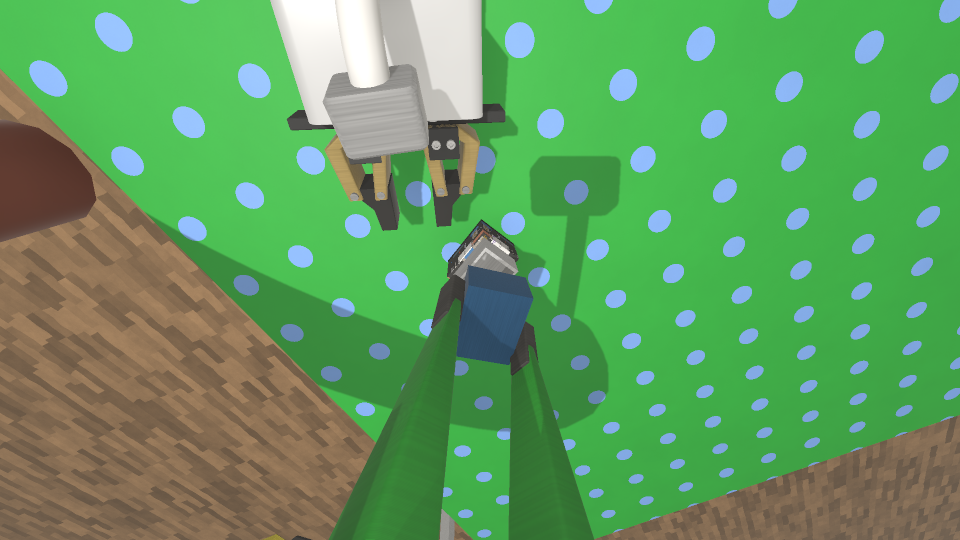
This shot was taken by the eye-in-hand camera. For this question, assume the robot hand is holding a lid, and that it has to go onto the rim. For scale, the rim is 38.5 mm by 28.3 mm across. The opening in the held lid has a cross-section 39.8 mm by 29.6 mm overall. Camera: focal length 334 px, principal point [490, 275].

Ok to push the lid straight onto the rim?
No. Turn the lid 23.8° clockwise, as seen from its tail end. Then slide it straight on.

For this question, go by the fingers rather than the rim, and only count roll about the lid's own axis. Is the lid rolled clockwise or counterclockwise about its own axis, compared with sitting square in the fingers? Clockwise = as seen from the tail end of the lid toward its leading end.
counterclockwise

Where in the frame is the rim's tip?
[484, 280]

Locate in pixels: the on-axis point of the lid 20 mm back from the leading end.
[489, 322]

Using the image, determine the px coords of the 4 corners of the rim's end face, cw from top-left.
[485, 247], [518, 271], [483, 310], [450, 289]

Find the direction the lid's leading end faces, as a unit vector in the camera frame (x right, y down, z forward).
[-0.07, -0.43, 0.90]

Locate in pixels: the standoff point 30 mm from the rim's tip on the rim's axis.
[487, 302]

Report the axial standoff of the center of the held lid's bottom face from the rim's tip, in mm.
31.5 mm

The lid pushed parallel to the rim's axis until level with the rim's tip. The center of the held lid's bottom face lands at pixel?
[484, 280]

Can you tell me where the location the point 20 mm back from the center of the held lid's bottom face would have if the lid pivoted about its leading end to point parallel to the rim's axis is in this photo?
[489, 322]

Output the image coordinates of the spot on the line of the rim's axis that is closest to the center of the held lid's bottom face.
[487, 304]
